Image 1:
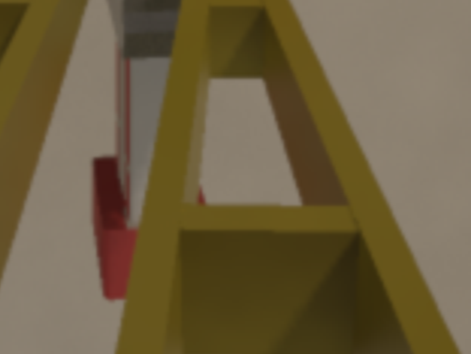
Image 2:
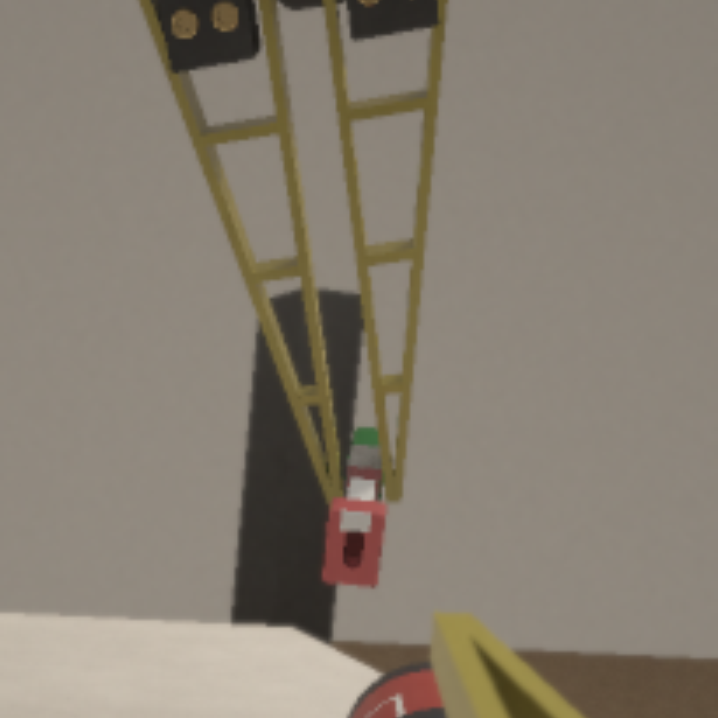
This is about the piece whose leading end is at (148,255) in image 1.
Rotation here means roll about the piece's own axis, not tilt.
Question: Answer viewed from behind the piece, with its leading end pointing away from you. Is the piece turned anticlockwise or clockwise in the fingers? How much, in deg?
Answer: anticlockwise, 13 degrees
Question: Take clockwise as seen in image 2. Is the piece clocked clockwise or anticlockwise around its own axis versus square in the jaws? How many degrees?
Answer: clockwise, 13 degrees
